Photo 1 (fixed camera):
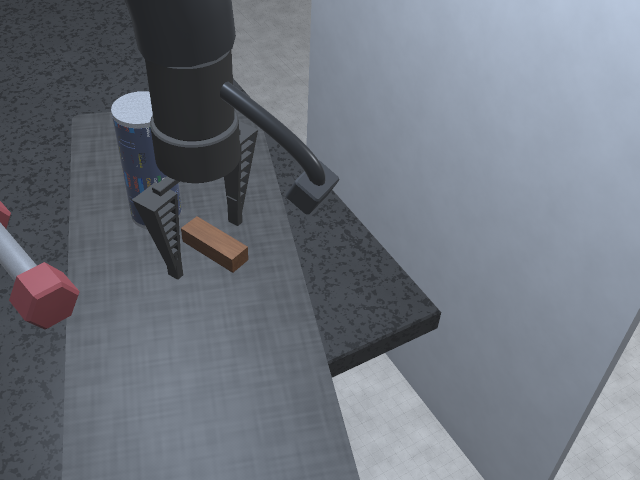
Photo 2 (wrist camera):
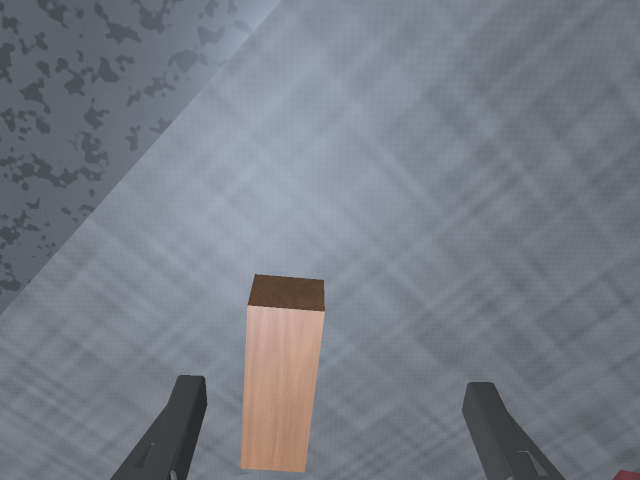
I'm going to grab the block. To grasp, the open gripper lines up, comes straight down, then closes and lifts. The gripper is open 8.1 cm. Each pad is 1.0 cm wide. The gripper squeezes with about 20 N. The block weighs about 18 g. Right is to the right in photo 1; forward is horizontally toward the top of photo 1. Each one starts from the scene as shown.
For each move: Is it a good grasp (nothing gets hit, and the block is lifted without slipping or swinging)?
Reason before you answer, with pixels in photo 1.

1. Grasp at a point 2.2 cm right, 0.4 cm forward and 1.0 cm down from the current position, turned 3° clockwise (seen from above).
Open fingertips: [202, 275] and [257, 229]
Their height above the table: 1.4 cm
Way in: clear.
The fingers overlap it by 0.5 cm from their tips.
Width at the pads: 2.2 cm
Once gripped, the pads press on it head-on.
Weight: about 18 g
Center of mass: [214, 244], 2.3 cm horizontally from the middle of where it's gripped
The pads can hold that.
Answer: Yes.

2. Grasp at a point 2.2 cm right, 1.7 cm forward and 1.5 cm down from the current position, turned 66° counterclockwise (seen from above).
Open fingertips: [213, 222] and [251, 272]
Their height above the table: 0.9 cm
Way in: clear.
The fingers overlap it by 1.0 cm from their tips.
They meet a corner or a slope.
That's too steep for friction to hold.
Answer: No.
